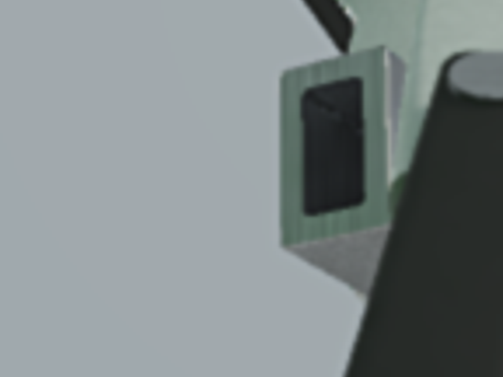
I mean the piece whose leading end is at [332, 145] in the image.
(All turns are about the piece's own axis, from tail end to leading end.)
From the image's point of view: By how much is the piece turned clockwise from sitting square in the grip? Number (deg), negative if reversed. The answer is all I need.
-8
